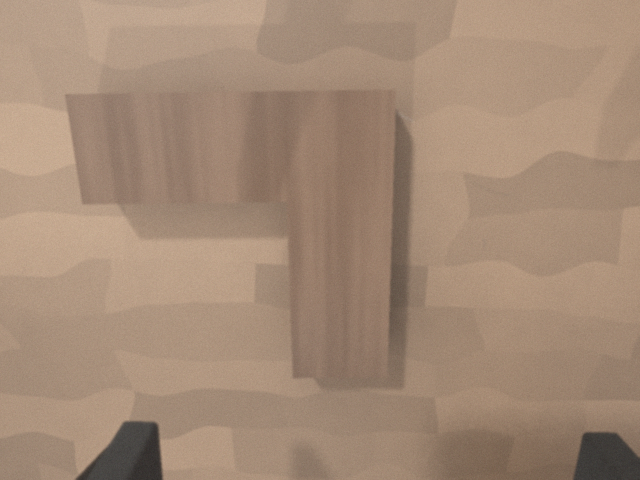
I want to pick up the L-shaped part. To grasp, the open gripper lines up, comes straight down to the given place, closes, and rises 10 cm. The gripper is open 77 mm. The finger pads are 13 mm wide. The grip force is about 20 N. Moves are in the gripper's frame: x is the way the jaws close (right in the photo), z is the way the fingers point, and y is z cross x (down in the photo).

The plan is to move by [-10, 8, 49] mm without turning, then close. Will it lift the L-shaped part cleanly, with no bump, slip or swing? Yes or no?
Yes

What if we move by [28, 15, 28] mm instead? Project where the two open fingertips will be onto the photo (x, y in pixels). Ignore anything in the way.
[314, 430] and [618, 437]

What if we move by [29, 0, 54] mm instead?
[319, 329] and [576, 335]

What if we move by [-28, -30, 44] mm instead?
[102, 236] and [398, 243]
